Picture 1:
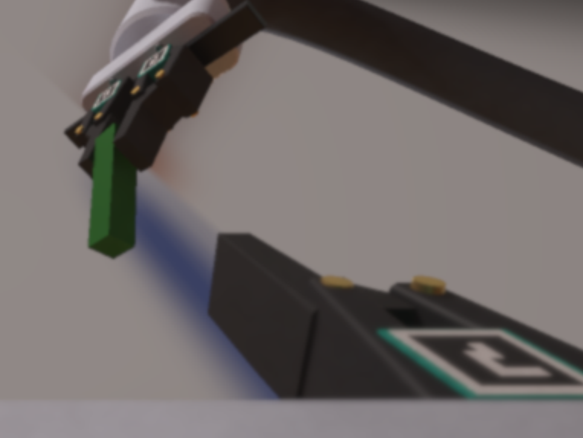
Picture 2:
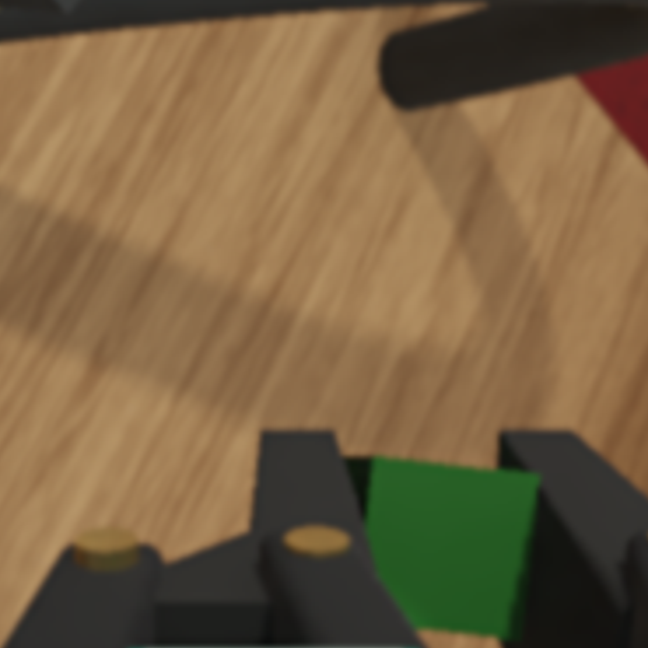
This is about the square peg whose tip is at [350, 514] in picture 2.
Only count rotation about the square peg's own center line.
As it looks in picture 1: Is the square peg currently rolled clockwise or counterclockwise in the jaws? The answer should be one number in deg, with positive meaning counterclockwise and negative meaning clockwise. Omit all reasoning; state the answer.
7
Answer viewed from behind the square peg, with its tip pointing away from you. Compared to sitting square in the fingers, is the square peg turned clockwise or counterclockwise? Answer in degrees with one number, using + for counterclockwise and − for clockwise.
-7
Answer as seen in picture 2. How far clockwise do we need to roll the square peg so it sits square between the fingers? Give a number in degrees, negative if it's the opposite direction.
-7
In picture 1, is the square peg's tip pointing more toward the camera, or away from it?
Toward
